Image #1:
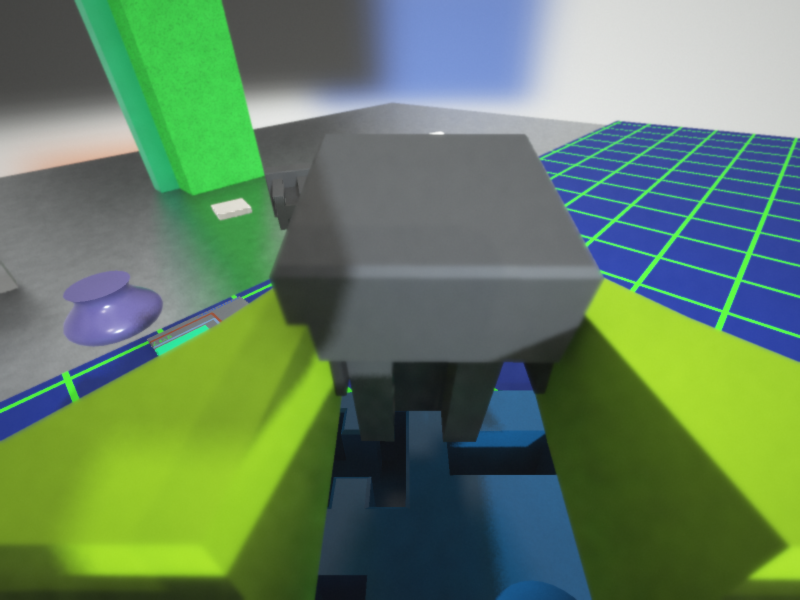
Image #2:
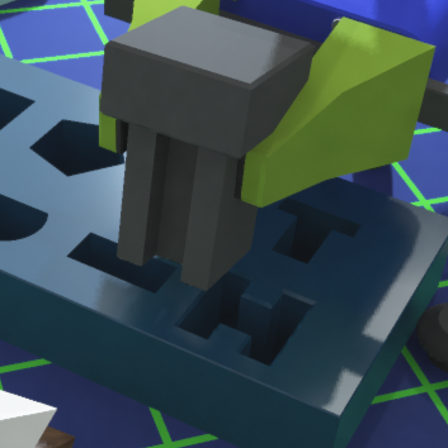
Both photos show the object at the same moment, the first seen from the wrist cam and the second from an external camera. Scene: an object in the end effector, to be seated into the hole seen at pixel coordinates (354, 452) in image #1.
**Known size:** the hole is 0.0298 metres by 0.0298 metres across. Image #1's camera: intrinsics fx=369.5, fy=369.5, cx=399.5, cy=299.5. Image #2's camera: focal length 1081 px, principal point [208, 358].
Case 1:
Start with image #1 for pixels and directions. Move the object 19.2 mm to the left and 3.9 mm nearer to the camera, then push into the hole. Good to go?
Not yet. Swing the object's back end 11 deg further from the camera, pivoting on its tip. Then make that move, and guide it straight in.
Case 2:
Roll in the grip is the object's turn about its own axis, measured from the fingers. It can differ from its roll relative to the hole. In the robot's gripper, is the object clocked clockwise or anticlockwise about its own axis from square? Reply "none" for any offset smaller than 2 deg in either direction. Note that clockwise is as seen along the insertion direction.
none
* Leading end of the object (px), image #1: [417, 392]
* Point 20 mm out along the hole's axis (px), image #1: [346, 408]
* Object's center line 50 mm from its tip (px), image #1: [425, 248]
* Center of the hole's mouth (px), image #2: [246, 313]
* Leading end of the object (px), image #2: [184, 255]
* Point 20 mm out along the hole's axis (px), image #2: [253, 262]
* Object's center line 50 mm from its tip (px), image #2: [207, 88]
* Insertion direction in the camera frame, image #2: [-0.07, 0.69, 0.72]
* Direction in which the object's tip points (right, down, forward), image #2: [-0.13, 0.81, 0.58]
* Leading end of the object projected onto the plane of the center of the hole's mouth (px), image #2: [181, 303]
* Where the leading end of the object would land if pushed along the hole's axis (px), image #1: [417, 432]
